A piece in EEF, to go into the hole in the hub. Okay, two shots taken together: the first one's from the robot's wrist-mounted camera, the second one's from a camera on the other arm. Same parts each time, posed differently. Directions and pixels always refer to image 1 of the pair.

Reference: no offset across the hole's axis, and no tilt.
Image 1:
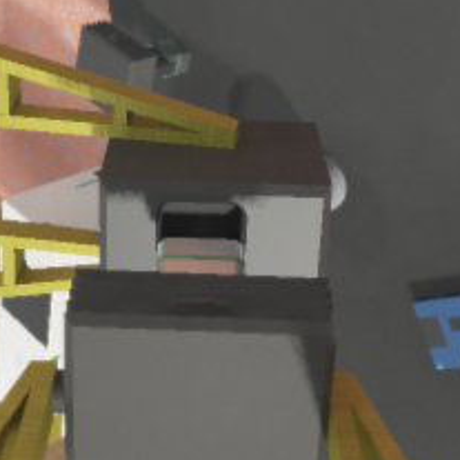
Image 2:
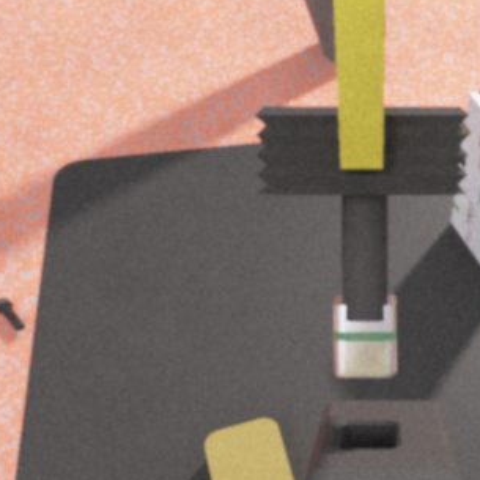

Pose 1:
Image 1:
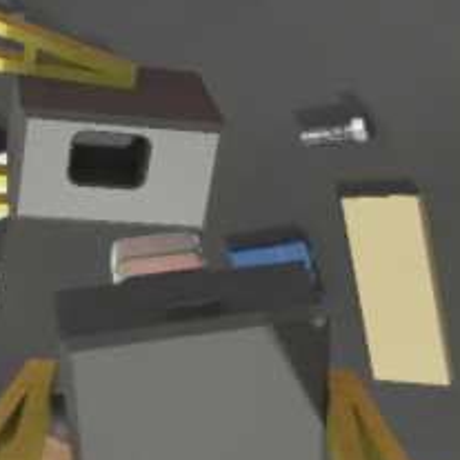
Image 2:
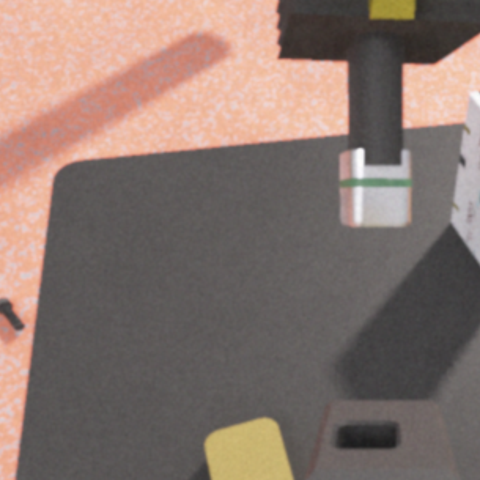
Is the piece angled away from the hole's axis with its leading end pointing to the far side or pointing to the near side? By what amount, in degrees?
0.0°
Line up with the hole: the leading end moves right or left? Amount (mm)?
Left, 4 mm
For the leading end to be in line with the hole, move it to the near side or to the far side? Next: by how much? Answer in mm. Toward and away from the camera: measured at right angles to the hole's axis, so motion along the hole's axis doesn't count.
Near side, 3 mm
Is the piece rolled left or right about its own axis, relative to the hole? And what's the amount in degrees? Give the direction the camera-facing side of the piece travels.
Left, 11.6°
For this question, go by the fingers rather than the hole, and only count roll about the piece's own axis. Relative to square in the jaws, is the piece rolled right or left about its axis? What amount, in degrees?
Left, 4.0°

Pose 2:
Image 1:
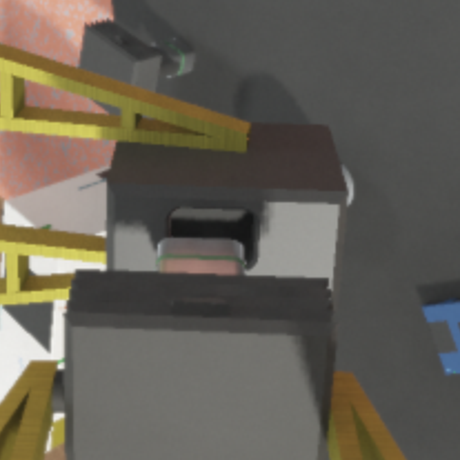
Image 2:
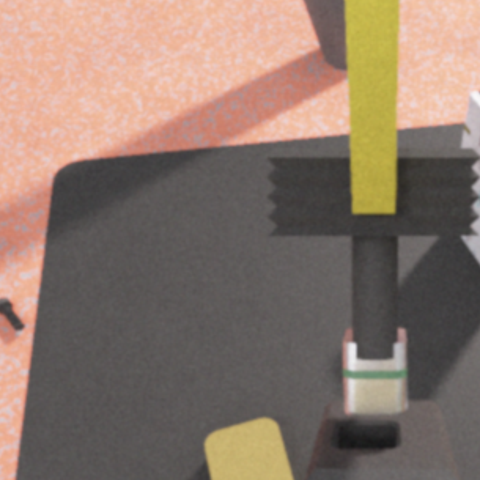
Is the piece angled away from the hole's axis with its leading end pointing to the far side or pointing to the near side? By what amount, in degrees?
0.0°
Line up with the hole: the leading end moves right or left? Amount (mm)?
Right, 2 mm
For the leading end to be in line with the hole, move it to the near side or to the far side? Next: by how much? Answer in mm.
Near side, 2 mm
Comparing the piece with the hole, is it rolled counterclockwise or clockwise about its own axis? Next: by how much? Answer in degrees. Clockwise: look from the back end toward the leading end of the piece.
0.0°
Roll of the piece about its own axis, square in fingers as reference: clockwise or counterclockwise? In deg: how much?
0.0°

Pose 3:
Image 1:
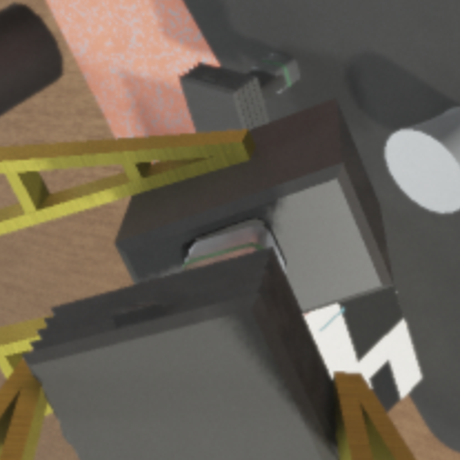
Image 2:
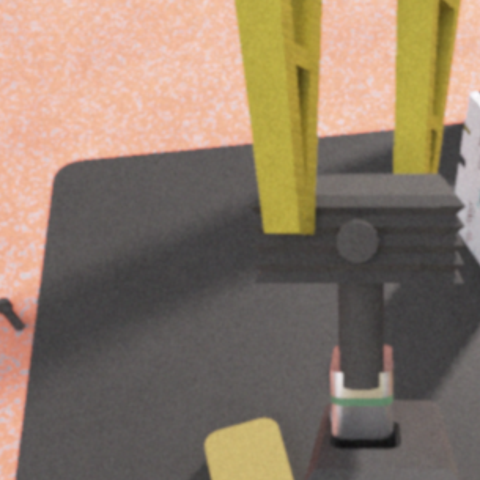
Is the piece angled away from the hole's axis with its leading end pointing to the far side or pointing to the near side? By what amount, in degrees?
Near side, 3.6°
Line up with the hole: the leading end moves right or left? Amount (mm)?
Left, 1 mm
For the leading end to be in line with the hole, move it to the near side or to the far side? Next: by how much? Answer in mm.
Far side, 1 mm
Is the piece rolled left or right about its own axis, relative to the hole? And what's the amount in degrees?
Left, 0.1°
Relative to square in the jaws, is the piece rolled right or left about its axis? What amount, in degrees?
Left, 25.9°
